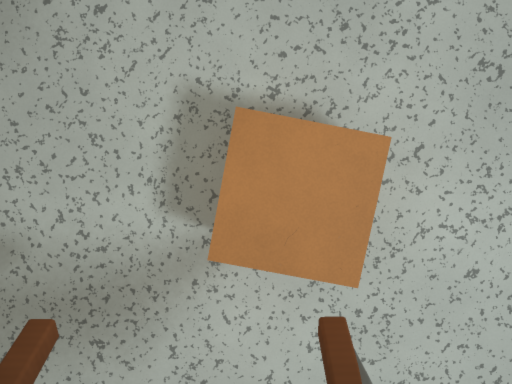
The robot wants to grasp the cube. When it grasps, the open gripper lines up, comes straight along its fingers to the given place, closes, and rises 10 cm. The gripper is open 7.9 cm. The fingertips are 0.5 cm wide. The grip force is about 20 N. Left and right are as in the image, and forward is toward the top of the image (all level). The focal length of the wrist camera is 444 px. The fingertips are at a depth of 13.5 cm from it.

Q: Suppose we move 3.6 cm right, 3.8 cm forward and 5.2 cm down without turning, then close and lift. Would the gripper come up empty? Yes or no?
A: No

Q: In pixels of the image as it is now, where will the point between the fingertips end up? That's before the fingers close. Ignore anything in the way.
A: [293, 185]

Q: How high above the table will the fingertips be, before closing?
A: 2.1 cm
